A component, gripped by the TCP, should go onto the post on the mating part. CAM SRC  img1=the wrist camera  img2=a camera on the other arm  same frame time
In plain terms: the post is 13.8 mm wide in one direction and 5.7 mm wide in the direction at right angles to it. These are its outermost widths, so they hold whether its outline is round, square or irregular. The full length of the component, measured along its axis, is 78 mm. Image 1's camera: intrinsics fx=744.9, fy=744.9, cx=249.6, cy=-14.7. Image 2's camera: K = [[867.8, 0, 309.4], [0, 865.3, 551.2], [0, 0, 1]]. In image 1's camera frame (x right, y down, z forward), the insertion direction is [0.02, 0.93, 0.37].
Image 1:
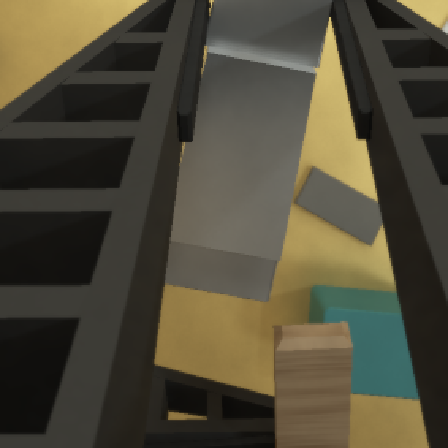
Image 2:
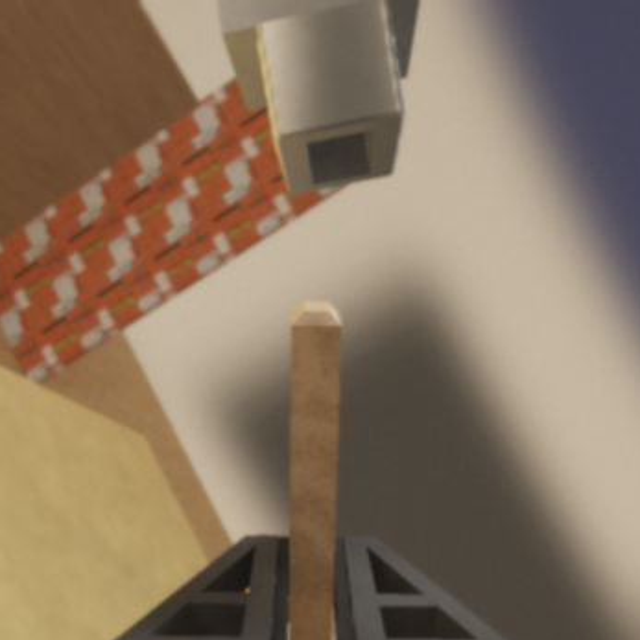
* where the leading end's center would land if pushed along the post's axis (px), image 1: (215, 342)
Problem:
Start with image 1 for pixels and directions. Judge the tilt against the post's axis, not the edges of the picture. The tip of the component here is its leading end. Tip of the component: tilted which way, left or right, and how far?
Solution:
13° to the left
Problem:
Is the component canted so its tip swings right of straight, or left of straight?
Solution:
Left
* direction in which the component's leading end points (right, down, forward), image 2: [0.18, 0.97, 0.14]
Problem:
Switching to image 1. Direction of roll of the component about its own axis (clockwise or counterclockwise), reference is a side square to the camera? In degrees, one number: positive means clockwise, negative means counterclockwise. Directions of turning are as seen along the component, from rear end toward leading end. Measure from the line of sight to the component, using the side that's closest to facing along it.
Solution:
-5
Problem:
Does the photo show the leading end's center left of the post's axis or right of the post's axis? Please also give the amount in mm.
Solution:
left, 17.5 mm
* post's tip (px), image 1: (312, 330)
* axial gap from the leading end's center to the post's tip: 15.8 mm
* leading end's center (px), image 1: (211, 273)
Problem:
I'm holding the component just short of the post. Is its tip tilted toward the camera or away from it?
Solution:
Toward the camera.
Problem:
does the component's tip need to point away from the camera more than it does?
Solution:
yes
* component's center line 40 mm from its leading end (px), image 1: (260, 50)
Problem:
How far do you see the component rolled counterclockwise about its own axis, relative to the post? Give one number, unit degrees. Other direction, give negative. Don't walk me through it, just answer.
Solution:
-2
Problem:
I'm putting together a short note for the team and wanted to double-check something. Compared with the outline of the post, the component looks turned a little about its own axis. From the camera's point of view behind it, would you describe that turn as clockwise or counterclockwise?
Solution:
Clockwise
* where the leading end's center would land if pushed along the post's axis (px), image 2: (336, 325)
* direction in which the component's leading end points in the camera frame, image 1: [-0.21, 0.96, 0.17]
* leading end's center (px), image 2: (340, 159)
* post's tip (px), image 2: (316, 306)
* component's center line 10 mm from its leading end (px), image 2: (323, 51)
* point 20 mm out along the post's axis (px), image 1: (313, 241)
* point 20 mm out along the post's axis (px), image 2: (319, 126)
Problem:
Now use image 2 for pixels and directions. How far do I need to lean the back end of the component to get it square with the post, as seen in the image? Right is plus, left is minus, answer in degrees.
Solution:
11°
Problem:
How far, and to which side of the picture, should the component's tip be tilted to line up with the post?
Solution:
11° to the left
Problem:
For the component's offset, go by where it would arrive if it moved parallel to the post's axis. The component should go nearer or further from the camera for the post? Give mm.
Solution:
Further, 17.5 mm.
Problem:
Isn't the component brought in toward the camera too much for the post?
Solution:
Yes
